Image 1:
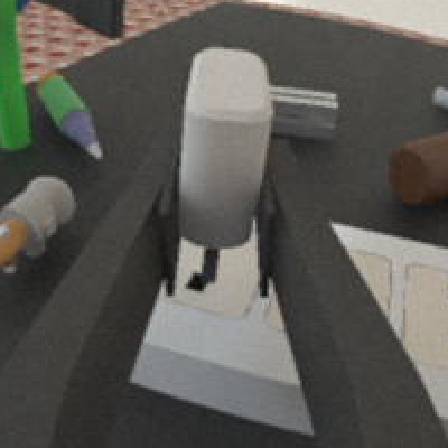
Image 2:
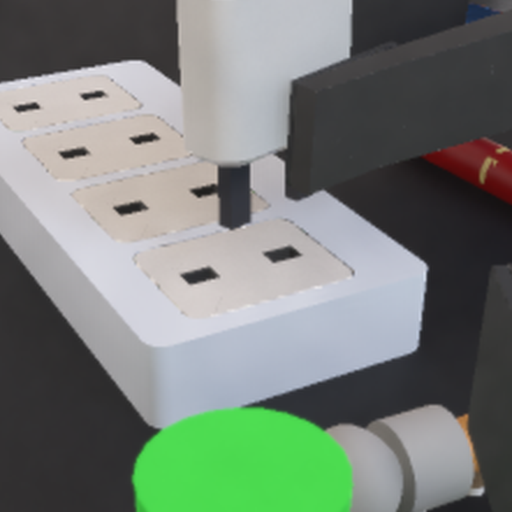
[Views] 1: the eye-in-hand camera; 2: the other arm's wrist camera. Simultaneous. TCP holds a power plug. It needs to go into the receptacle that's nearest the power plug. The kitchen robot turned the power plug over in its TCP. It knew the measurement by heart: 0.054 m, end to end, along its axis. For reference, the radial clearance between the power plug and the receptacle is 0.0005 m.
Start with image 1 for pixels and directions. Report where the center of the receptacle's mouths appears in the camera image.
(210, 259)
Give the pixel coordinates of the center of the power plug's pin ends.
(209, 250)
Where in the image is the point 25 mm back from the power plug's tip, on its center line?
(218, 177)
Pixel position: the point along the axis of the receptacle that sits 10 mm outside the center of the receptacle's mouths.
(211, 234)
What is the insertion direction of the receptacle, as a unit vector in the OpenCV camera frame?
[-0.05, 0.82, 0.57]
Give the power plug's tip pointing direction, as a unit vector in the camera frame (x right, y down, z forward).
[-0.10, 0.81, 0.58]
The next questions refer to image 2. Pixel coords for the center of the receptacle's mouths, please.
(241, 264)
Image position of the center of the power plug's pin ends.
(268, 210)
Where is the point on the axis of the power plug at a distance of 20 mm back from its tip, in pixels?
(267, 126)
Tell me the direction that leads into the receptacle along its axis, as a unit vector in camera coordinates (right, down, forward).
[0.01, 0.81, 0.59]
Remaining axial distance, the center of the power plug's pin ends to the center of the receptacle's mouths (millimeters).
11 mm
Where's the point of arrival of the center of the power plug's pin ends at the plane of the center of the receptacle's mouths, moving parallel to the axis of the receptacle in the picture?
(267, 252)
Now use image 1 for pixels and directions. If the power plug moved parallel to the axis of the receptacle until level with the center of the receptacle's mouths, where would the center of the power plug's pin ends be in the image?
(208, 278)
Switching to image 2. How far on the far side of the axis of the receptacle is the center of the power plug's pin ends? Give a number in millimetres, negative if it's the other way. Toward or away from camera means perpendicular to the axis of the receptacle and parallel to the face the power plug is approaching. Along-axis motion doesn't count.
6
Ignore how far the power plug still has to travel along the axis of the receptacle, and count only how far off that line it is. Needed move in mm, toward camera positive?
6 mm
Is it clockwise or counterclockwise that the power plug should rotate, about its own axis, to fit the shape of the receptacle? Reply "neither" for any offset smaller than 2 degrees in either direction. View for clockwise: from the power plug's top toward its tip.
Clockwise
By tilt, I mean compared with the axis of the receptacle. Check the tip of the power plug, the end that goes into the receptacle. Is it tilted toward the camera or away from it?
Toward the camera
